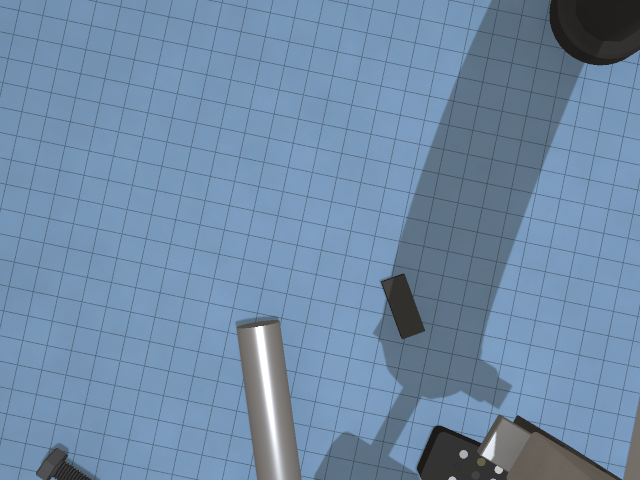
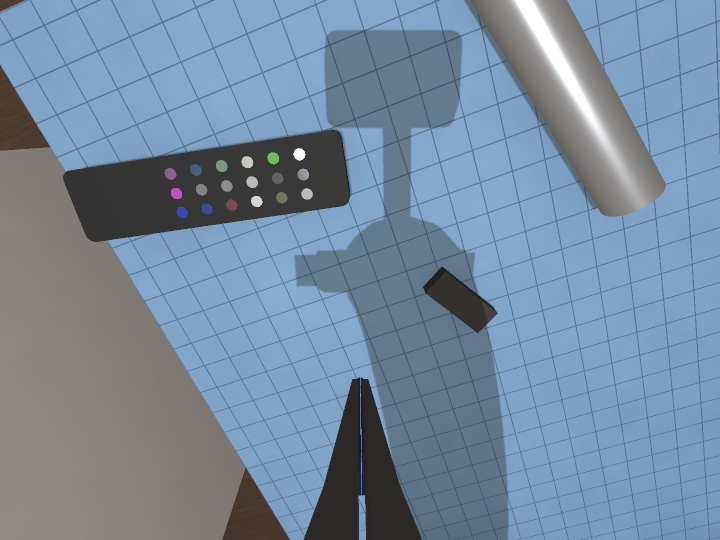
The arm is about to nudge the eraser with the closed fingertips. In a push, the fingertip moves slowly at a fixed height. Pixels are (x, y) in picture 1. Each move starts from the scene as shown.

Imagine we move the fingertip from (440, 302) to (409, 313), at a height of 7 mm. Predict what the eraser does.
It slides, and turns clockwise by about 25° (seen from above).

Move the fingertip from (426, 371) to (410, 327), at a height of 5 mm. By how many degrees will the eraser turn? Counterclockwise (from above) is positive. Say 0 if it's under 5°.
0

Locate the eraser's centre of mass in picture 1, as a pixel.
(402, 306)

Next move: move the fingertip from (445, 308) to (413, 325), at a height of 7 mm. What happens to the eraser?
It slides, and turns clockwise by about 25° (seen from above).

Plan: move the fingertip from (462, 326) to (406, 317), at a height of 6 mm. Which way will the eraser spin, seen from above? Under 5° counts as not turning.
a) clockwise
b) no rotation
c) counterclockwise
a

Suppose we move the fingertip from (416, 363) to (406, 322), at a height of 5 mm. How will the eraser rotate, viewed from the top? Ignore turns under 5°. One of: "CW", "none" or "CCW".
none

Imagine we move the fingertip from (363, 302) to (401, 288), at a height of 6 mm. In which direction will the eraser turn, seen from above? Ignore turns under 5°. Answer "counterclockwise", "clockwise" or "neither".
clockwise

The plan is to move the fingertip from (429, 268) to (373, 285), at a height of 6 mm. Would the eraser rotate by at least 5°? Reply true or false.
true

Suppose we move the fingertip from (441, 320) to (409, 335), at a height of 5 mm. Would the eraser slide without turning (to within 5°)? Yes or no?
No

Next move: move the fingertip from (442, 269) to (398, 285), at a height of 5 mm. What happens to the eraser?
It slides, and turns counterclockwise by about 25° (seen from above).

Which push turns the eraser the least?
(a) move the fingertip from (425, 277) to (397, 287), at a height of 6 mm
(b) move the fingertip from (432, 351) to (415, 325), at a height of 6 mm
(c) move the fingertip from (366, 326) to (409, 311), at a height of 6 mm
(b)

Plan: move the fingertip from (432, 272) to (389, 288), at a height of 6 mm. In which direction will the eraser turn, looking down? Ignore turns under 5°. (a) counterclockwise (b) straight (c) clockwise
a
